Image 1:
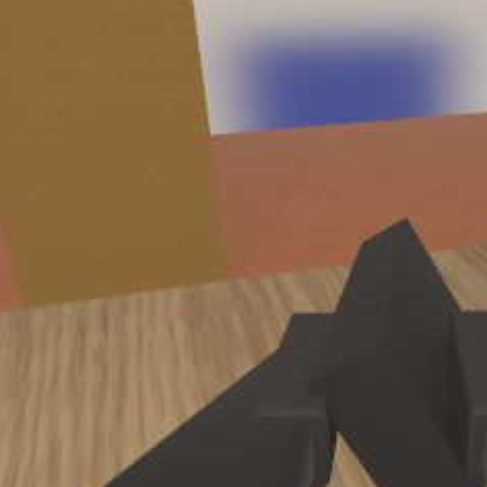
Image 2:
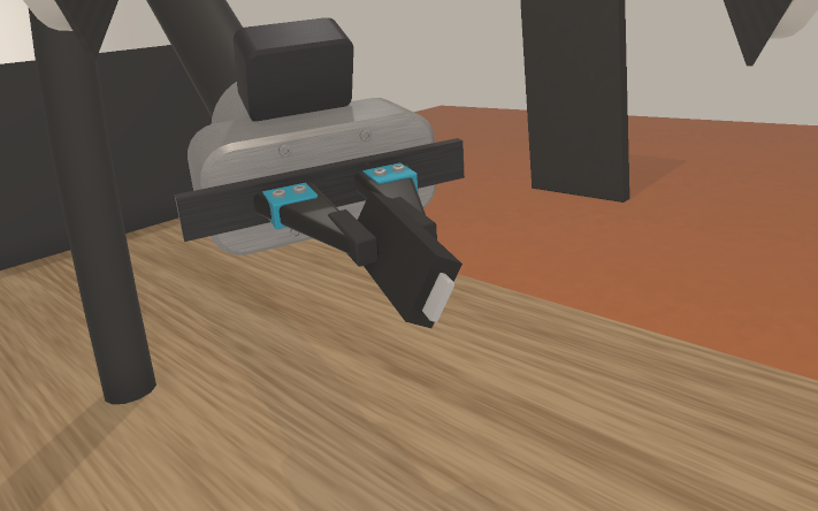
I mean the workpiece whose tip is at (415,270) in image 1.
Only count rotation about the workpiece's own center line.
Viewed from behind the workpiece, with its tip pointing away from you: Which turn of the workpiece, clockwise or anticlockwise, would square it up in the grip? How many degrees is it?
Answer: clockwise, 30°
